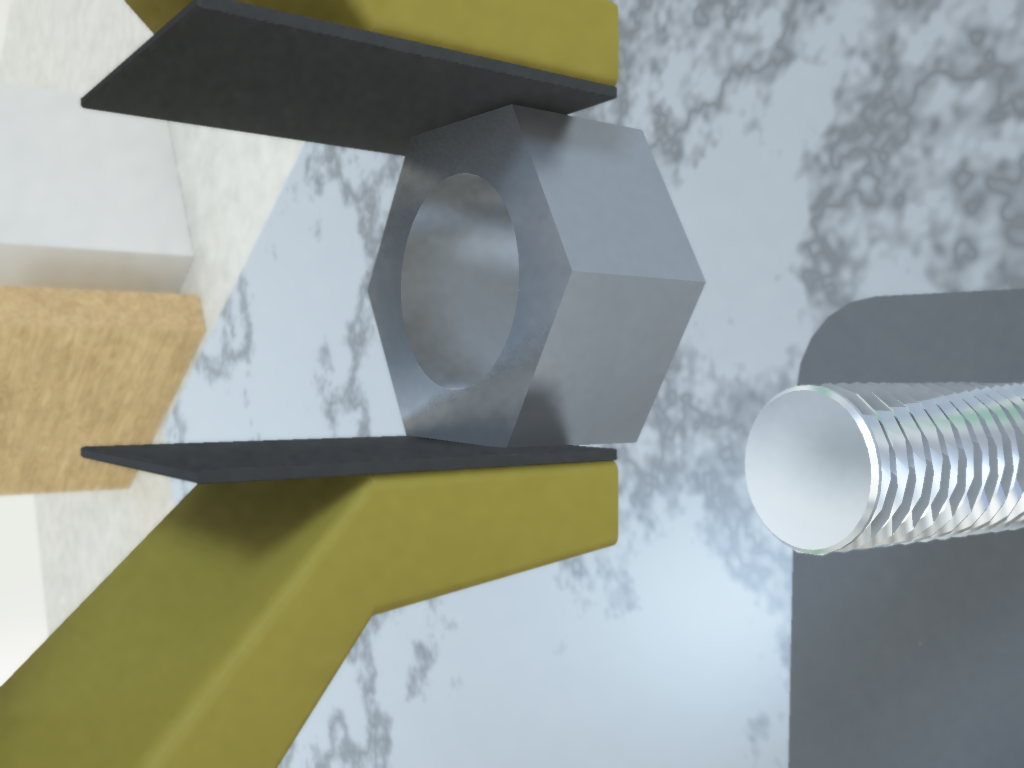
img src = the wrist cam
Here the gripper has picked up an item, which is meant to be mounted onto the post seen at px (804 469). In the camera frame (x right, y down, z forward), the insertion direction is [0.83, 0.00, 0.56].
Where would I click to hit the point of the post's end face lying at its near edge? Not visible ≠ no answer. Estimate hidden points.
x=875, y=475
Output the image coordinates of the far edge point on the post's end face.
x=741, y=463
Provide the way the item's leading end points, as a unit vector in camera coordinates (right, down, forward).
[0.81, 0.00, 0.59]
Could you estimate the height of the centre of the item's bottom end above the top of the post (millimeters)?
13.8
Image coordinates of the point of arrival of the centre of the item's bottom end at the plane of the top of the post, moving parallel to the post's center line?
x=733, y=300
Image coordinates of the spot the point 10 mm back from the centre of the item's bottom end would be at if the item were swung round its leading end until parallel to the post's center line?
x=454, y=282
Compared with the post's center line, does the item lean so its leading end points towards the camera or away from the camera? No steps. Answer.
Away
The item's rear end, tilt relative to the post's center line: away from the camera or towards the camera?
Towards
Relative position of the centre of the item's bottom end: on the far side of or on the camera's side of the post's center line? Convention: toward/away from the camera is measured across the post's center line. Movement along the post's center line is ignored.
Far side
